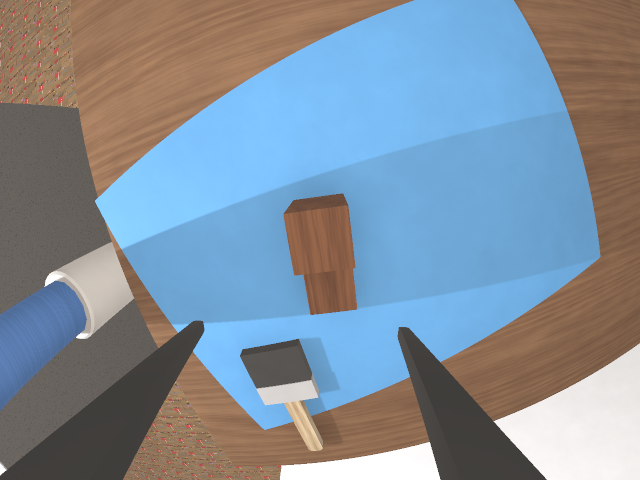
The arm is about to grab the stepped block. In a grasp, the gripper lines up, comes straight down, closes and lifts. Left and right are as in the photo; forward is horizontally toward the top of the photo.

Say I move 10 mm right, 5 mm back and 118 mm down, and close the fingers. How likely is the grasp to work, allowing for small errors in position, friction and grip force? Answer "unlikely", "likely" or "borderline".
likely

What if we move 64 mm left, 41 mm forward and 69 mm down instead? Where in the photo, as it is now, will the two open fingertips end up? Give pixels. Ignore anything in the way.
(147, 203) and (265, 201)

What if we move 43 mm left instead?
(122, 315) and (289, 331)

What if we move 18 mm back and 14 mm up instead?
(200, 378) and (399, 386)

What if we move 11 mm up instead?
(194, 339) and (403, 346)

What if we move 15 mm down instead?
(215, 308) and (391, 313)

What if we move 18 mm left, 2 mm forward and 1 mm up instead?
(164, 318) and (354, 329)

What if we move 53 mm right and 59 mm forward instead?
(336, 176) and (535, 189)

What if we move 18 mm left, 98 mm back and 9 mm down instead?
(213, 444) and (342, 454)
